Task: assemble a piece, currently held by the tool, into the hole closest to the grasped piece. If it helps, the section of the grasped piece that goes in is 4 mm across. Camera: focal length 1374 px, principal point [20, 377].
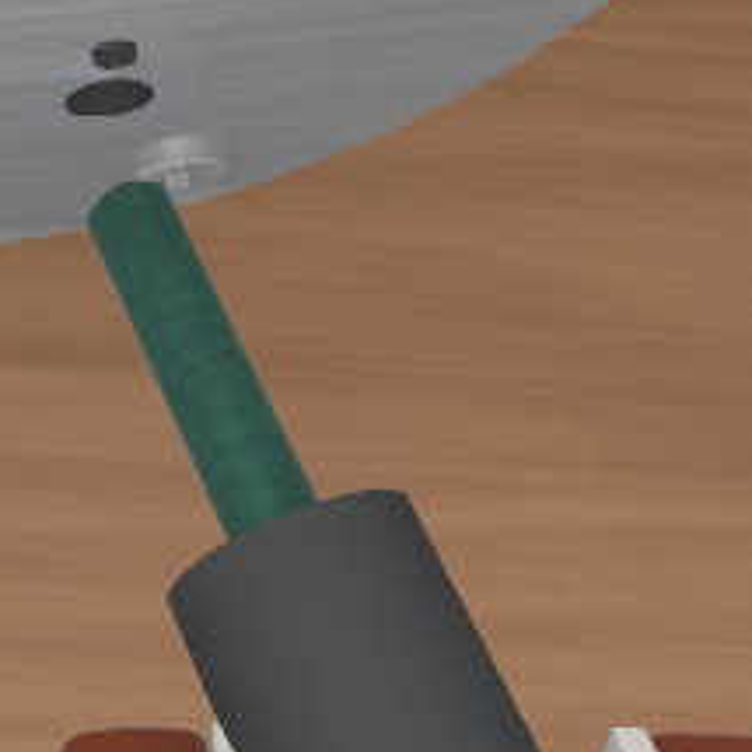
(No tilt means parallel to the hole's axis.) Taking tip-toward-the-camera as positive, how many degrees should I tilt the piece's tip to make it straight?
12.3 degrees
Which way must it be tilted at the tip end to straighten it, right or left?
right
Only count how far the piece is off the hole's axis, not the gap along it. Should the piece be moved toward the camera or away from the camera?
away from the camera
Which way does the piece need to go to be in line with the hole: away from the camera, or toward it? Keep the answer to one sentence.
It needs to go away from the camera.
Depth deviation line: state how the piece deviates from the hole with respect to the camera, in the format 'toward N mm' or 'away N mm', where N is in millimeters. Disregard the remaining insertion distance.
toward 1.2 mm
